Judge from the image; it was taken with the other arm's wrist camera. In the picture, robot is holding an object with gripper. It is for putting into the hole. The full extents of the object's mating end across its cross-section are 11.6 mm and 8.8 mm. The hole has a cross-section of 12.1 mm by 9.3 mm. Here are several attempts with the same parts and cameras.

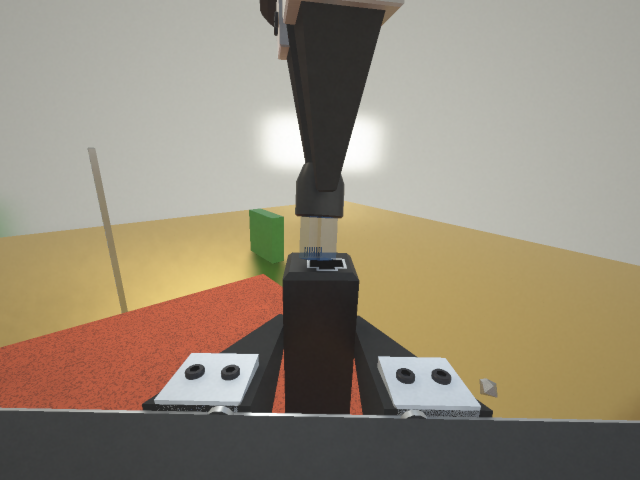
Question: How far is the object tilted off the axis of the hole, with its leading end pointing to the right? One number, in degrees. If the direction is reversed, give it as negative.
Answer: -1
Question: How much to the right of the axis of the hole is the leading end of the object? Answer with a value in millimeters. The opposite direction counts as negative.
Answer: -3
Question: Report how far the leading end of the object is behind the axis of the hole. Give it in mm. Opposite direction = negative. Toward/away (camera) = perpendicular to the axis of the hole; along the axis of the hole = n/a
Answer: 0
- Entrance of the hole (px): (326, 263)
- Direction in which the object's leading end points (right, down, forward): [-0.04, 1.00, 0.04]

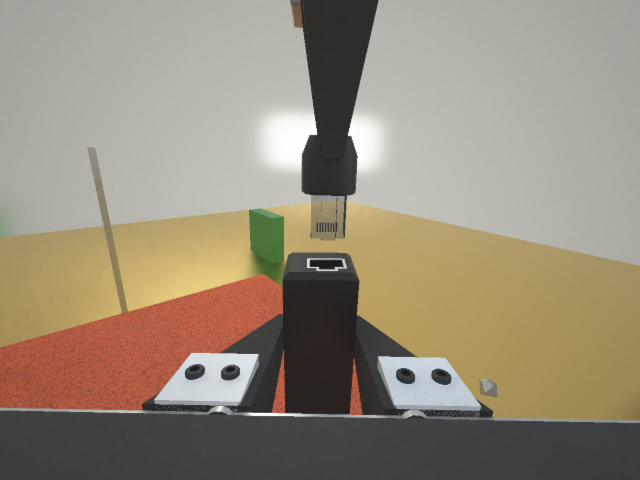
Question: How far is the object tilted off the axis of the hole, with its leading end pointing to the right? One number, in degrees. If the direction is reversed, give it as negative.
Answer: 0
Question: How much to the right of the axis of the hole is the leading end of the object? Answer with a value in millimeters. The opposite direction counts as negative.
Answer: 0
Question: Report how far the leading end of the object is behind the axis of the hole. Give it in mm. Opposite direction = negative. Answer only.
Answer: 0
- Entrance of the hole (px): (326, 263)
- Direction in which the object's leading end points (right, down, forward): [-0.02, 0.95, 0.31]

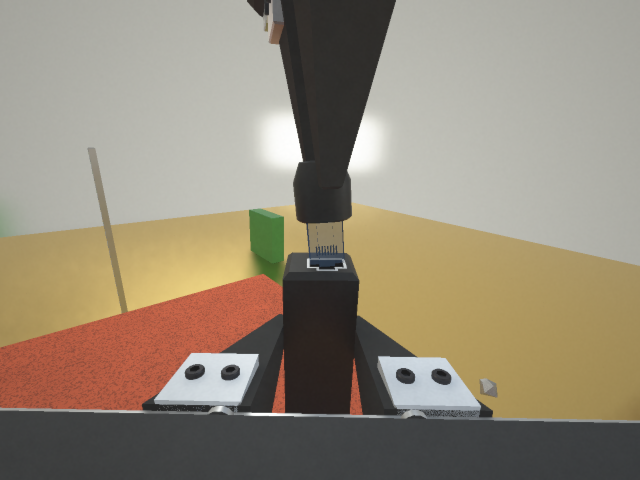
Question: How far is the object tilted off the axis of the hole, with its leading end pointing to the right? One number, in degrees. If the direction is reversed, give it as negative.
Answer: 5
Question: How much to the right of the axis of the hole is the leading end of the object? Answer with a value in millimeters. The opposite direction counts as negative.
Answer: 0
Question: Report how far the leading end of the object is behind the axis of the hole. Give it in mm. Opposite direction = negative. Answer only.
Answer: -4
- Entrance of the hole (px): (326, 263)
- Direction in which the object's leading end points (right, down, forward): [0.07, 0.94, 0.34]

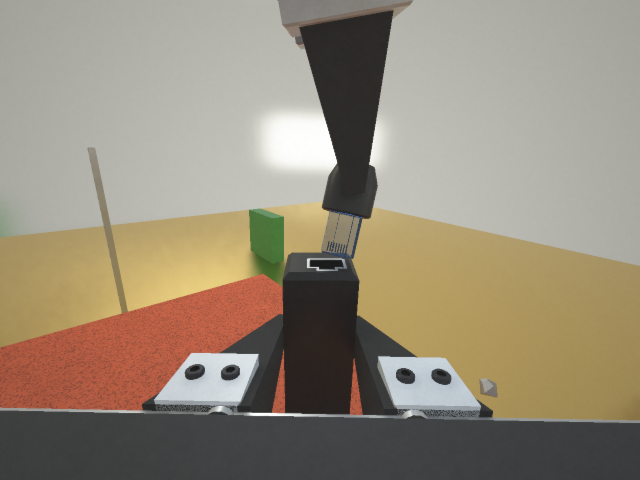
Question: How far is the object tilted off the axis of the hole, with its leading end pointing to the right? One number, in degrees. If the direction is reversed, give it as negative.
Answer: -10
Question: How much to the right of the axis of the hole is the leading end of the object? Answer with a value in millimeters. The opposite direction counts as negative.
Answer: 4
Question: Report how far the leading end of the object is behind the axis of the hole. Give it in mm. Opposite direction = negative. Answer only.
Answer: 1
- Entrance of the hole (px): (326, 263)
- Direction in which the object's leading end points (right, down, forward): [-0.21, 0.98, 0.05]

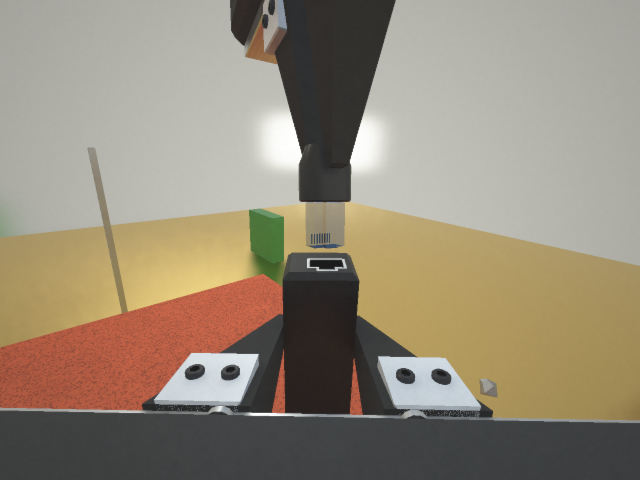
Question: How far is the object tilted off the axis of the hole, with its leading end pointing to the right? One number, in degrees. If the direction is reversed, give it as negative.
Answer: 2
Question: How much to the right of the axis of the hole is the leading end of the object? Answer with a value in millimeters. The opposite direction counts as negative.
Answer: -1
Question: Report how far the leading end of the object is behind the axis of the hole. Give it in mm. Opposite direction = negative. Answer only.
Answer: -3
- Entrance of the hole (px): (326, 263)
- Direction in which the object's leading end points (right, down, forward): [0.00, 0.99, 0.13]

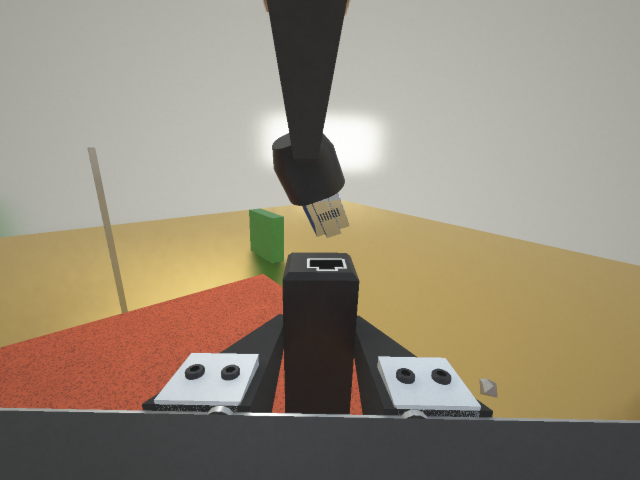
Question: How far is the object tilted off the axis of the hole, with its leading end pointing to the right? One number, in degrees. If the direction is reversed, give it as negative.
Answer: 19
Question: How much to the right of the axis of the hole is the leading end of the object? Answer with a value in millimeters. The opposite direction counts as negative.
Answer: 2
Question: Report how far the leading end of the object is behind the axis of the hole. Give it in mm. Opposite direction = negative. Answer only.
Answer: -1
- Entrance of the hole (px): (326, 263)
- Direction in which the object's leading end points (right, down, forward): [0.33, 0.69, 0.65]

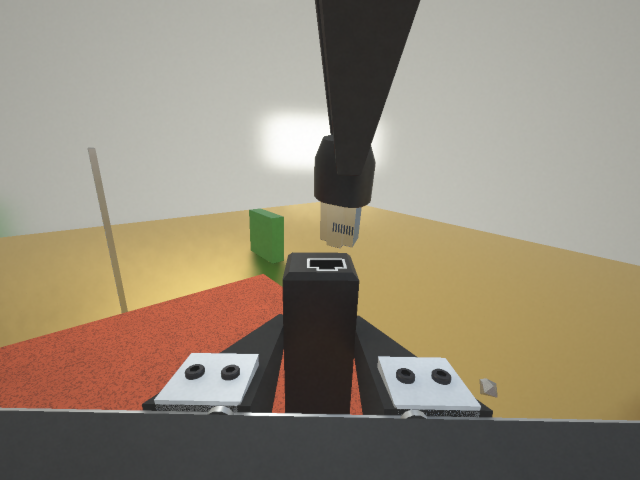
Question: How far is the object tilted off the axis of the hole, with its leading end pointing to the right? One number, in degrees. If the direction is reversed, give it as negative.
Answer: -1
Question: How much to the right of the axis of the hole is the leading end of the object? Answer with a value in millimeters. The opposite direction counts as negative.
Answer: 4
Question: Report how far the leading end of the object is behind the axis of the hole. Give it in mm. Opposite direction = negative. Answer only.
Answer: -2
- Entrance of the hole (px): (326, 263)
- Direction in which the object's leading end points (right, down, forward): [-0.02, 0.85, 0.53]
